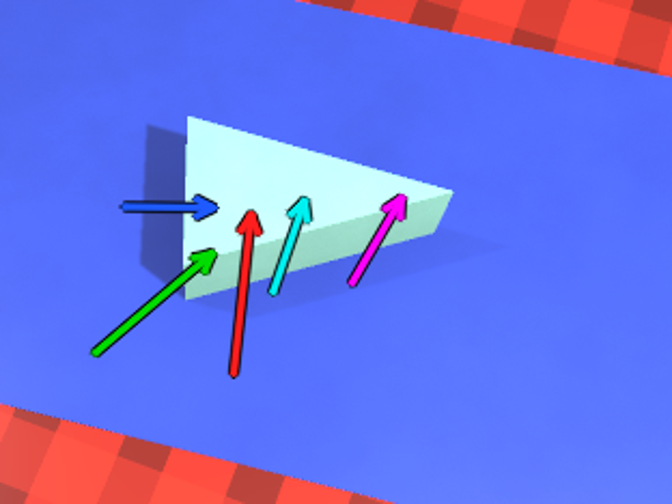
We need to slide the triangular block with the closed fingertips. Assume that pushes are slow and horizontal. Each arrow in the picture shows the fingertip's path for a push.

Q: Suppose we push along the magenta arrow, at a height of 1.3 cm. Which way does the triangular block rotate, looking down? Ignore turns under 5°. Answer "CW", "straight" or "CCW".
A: CCW
